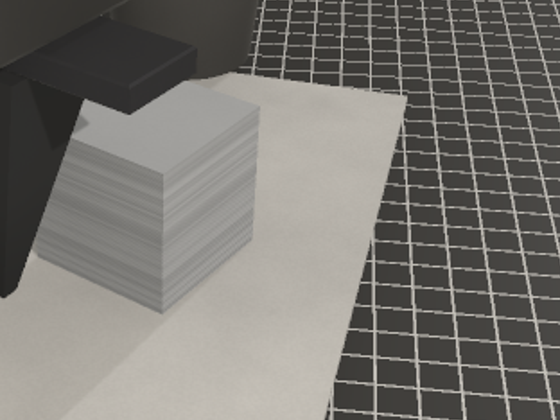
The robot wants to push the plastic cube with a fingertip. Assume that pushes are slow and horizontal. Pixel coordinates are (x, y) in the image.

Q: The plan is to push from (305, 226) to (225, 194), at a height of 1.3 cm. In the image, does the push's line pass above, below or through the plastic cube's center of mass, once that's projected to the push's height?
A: Above it

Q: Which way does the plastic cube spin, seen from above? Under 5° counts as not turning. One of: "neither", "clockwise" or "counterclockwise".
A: counterclockwise
